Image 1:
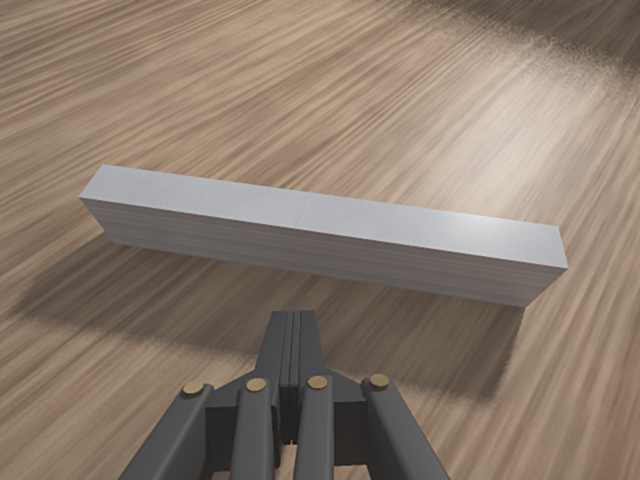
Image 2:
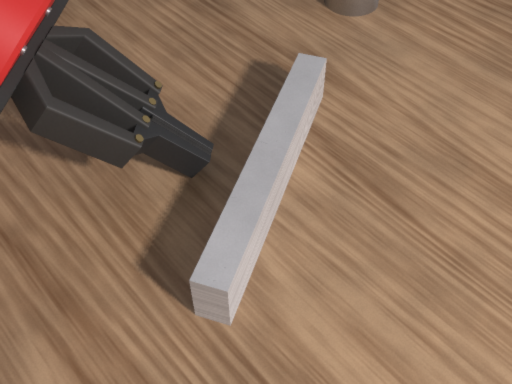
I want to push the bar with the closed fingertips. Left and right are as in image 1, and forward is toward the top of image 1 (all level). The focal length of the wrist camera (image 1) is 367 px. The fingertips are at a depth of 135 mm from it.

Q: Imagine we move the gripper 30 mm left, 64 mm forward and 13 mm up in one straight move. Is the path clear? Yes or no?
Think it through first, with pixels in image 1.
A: Path of the gripper's tip: (294, 334) to (231, 183)
Height above the table: 11 mm to 23 mm
After 31 mm, a finger hits the bar at (281, 238).
Answer: No
